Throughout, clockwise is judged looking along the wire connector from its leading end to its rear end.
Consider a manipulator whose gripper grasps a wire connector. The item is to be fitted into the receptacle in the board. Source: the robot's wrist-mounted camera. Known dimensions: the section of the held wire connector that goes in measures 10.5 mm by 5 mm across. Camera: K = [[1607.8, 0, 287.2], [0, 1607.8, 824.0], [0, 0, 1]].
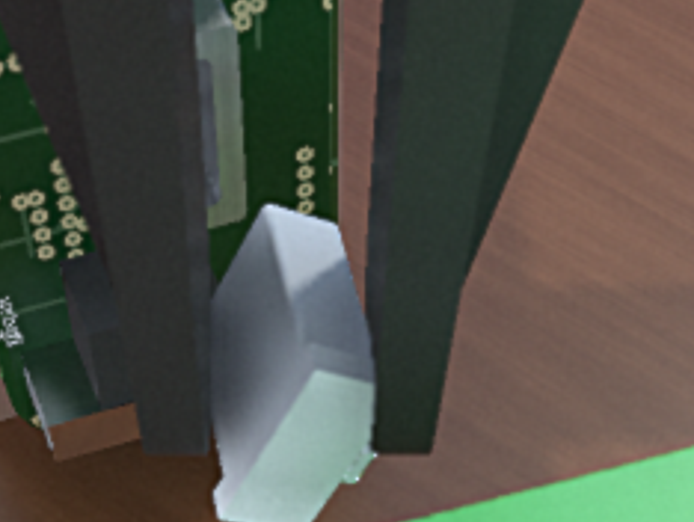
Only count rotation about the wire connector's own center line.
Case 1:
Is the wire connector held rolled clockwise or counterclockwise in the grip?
Counterclockwise
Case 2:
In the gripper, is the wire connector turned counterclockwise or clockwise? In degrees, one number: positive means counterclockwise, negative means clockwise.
27
